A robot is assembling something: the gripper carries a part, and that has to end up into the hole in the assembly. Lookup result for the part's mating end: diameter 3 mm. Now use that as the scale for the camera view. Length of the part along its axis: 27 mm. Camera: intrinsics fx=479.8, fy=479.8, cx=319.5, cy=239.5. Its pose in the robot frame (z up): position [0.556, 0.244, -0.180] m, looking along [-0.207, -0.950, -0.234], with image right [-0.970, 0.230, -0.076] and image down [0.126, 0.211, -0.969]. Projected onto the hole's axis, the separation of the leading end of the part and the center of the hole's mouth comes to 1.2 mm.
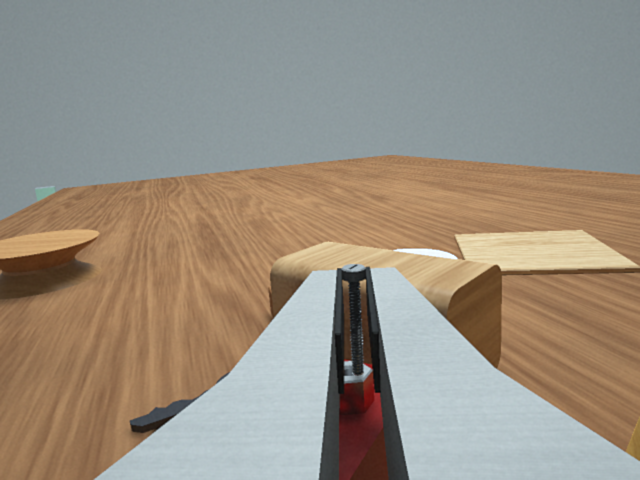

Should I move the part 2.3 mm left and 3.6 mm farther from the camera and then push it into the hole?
Yes. It's already straight, so go ahead.
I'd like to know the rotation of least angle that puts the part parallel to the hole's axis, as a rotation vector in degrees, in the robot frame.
[0, 1, 0]
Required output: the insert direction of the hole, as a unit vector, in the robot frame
[0.00, 0.00, -1.00]
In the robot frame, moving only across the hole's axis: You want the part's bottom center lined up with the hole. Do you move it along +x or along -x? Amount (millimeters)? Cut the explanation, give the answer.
1.2 mm +x
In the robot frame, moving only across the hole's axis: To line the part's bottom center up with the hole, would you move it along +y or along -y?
-y
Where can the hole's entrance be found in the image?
(348, 370)
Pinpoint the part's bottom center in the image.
(358, 373)
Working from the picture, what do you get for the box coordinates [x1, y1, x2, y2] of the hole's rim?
[340, 366, 357, 374]
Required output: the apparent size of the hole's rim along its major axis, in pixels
16
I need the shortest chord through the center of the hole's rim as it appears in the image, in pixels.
8
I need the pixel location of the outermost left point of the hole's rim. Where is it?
(340, 370)
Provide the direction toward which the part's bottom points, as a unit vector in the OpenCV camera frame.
[0.06, 0.97, 0.23]
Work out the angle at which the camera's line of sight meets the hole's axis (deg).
61
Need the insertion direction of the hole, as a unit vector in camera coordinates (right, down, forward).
[0.08, 0.97, 0.23]
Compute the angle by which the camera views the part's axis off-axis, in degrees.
61
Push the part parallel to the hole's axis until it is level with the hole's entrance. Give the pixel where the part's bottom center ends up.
(358, 377)
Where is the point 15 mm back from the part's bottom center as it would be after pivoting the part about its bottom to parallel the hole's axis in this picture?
(354, 316)
